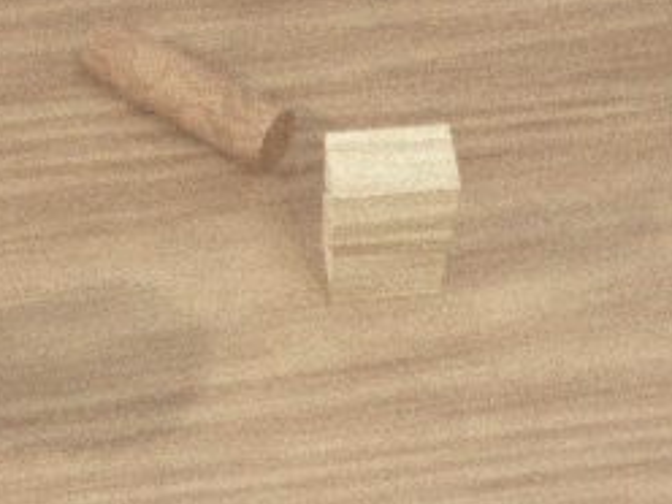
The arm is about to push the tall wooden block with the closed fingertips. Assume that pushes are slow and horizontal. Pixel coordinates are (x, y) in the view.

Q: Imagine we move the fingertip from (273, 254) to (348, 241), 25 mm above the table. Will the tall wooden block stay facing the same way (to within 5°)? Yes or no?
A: Yes

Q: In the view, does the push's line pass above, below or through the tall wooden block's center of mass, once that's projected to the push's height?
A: Through it

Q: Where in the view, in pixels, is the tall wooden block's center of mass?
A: (386, 218)

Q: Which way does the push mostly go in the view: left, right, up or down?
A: right
